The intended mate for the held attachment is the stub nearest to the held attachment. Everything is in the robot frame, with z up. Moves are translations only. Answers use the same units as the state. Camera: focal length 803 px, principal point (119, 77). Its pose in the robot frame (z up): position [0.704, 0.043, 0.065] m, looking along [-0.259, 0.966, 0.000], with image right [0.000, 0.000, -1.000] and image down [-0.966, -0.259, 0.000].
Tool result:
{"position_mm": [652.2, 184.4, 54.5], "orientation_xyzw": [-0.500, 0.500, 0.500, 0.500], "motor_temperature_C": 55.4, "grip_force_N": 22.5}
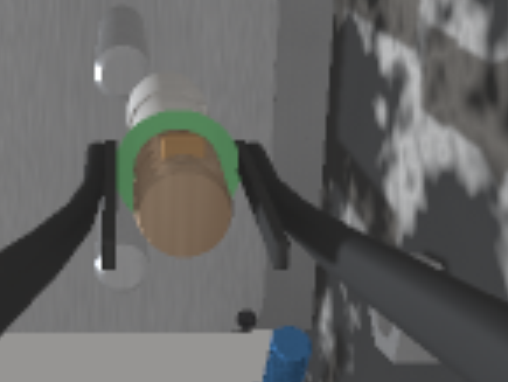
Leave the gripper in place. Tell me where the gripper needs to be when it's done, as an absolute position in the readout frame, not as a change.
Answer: [652.2, 184.4, 54.5]
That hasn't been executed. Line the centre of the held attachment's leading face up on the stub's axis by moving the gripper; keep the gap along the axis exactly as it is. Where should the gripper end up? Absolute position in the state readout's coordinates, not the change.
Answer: [658.4, 184.4, 64.4]
